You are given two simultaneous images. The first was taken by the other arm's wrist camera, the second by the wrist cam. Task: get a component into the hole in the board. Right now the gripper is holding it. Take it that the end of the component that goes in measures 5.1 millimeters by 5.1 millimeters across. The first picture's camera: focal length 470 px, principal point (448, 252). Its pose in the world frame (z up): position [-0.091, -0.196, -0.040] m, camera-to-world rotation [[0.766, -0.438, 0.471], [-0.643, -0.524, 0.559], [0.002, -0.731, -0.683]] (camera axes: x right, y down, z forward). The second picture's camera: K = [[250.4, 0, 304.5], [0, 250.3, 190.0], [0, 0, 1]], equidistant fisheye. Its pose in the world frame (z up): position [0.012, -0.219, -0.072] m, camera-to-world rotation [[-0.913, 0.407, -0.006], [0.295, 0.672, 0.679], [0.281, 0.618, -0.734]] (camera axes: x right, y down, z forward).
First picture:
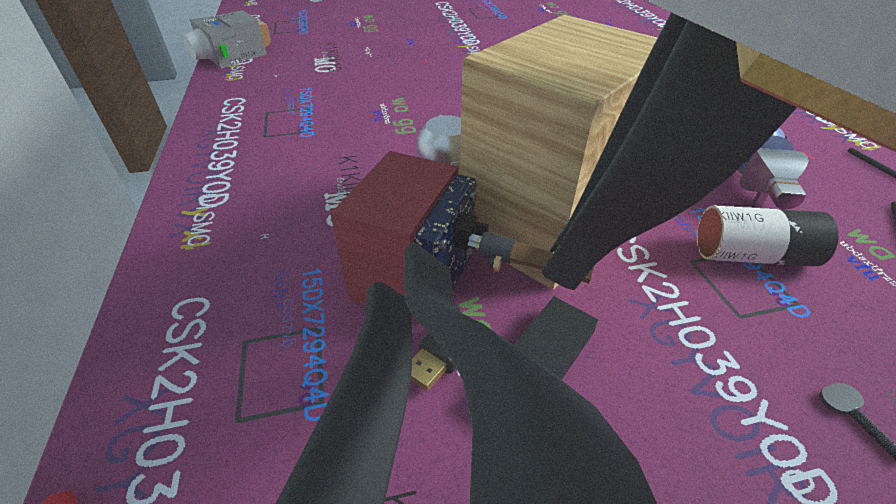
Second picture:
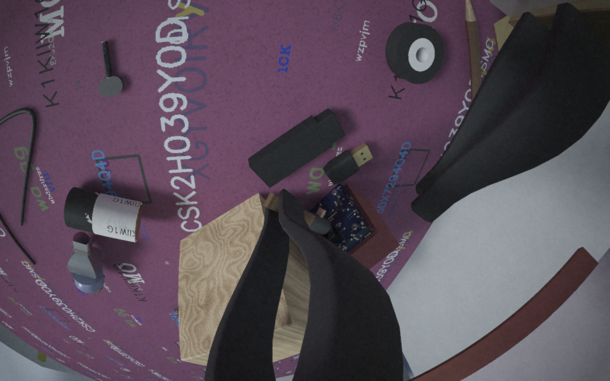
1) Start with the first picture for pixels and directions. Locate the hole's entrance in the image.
(472, 233)
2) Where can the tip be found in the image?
(469, 240)
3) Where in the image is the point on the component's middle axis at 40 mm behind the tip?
(569, 266)
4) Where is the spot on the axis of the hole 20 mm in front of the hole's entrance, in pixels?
(520, 245)
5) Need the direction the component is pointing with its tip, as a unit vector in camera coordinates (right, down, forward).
[-0.93, -0.26, 0.27]
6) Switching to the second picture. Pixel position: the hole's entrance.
(325, 234)
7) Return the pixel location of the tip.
(329, 229)
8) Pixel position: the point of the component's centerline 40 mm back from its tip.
(281, 206)
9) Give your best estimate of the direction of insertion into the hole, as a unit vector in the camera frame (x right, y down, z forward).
[0.69, 0.40, 0.60]
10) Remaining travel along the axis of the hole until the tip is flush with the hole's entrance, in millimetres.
1 mm
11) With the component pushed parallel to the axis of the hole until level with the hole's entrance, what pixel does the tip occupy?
(330, 229)
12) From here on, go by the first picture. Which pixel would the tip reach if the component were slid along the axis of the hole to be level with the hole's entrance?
(468, 239)
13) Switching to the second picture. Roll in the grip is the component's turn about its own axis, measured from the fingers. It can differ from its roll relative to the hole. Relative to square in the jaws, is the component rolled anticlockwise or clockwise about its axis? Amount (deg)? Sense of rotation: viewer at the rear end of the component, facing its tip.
Hard to tell from this view: somewhere between 10.0° clockwise and 30.0° anticlockwise. A closer look or another angle would help.
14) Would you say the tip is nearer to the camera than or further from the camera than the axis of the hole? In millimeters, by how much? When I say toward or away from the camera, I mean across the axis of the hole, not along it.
nearer, 2 mm
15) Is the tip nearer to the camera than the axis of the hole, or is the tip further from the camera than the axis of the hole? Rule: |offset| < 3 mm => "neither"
neither
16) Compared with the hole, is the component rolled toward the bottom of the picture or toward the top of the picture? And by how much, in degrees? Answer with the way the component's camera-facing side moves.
Hard to tell from this view: probably between 50.0° up and 10.0° up. I'd look again from closer, or from another side.
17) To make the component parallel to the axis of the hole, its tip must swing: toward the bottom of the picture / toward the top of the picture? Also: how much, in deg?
down, 0.3°
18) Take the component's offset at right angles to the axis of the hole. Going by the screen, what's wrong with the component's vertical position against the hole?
It's high
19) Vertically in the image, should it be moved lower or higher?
Lower
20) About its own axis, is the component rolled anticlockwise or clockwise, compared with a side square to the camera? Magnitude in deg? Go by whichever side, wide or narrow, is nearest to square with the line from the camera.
Unclear from this view: somewhere between 11.0° clockwise and 29.0° anticlockwise. I'd look again from closer, or from another side.
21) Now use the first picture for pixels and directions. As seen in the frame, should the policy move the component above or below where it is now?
Above
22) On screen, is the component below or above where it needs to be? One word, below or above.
below
